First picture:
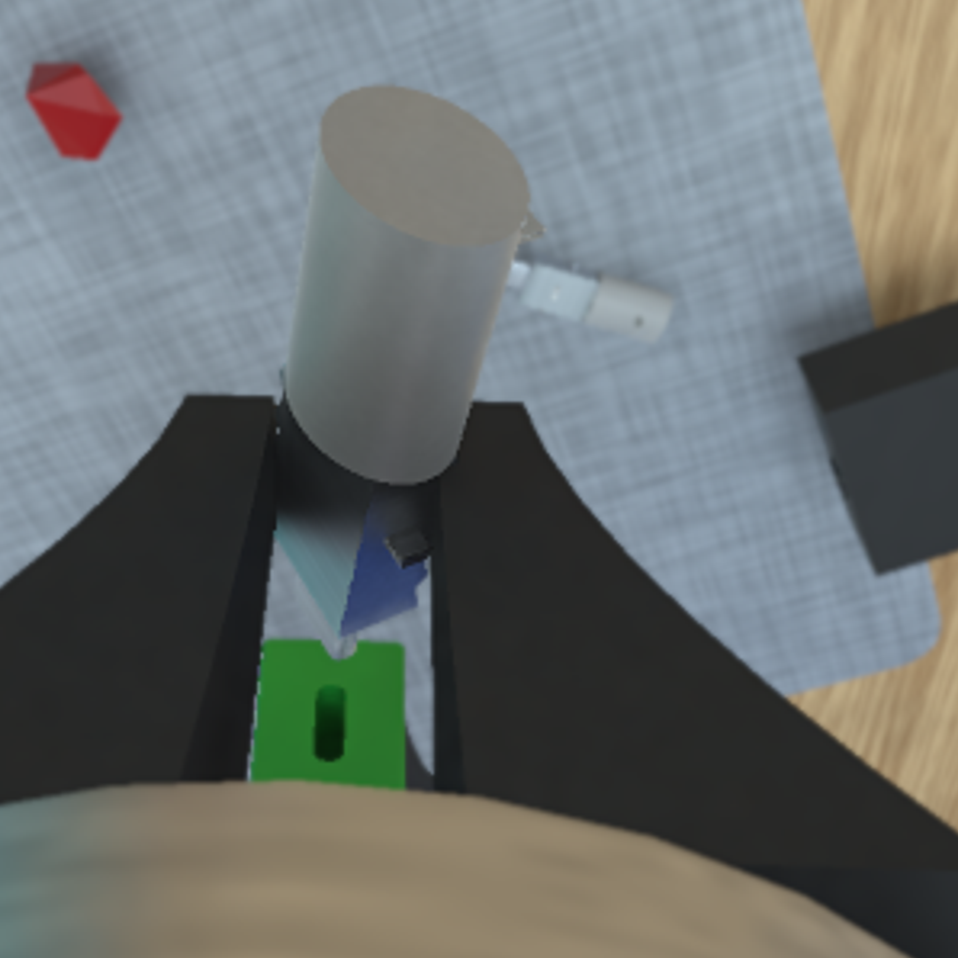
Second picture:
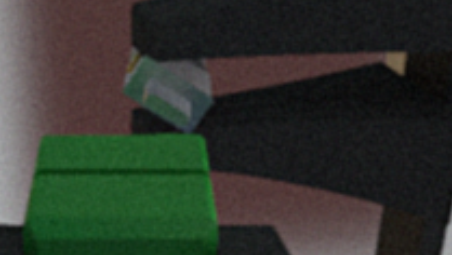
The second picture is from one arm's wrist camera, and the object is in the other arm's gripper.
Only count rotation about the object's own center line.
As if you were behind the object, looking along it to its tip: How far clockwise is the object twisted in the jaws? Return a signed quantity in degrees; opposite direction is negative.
-31.3
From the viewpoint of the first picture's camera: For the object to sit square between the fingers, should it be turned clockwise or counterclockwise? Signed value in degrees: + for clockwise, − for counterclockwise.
31.3
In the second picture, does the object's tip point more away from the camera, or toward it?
toward
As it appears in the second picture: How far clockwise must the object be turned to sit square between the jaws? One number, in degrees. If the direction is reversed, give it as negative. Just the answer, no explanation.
-31.3
